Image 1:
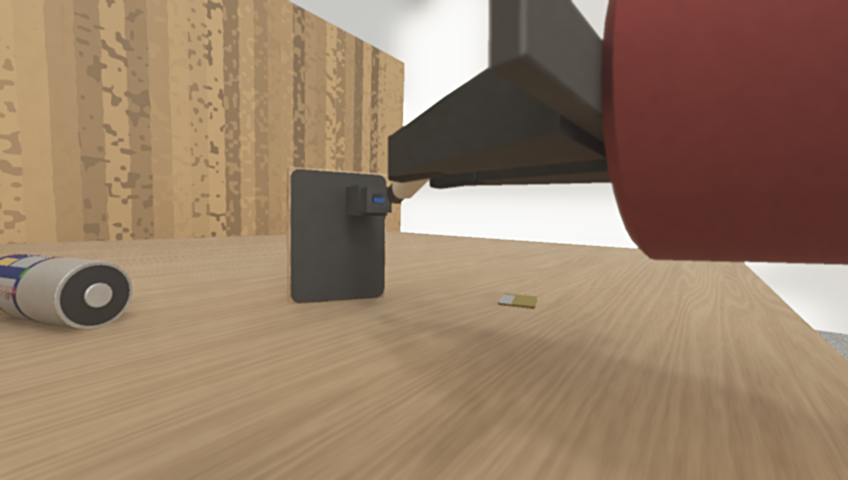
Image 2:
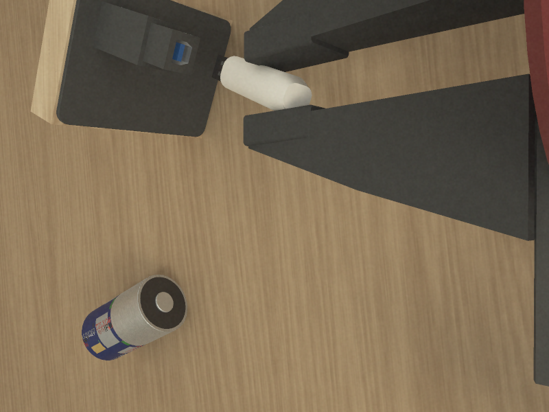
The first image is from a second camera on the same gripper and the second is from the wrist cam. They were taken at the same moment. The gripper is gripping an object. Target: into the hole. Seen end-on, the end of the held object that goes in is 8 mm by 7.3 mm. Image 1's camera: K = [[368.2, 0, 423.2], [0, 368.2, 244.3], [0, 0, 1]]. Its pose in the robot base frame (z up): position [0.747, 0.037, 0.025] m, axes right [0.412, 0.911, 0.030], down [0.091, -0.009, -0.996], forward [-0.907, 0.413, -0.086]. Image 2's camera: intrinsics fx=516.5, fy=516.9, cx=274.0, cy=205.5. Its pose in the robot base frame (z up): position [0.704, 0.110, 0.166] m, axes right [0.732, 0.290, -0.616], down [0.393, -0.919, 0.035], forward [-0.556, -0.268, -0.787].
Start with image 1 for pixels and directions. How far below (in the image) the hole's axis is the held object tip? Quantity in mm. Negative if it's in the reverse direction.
-1
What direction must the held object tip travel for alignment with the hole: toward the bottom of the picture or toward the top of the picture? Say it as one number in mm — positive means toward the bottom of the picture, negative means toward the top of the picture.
+1
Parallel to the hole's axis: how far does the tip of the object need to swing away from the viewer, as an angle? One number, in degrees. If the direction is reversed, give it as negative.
+3
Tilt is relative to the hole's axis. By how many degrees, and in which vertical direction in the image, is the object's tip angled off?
21° down
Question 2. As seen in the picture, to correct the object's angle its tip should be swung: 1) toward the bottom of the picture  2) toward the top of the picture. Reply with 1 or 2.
2
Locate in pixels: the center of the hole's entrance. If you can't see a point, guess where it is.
x=379, y=200
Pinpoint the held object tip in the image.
x=394, y=197
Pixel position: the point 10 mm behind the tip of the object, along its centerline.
x=401, y=189
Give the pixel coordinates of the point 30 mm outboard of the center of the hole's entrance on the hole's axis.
x=398, y=199
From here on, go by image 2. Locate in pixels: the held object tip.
x=223, y=68
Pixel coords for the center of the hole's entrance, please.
x=182, y=53
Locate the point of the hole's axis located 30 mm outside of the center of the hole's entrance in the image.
x=237, y=73
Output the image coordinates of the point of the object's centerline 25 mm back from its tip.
x=254, y=81
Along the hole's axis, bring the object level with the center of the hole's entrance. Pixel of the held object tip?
x=180, y=52
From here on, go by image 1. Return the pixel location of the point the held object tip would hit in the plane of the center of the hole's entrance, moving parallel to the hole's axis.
x=379, y=198
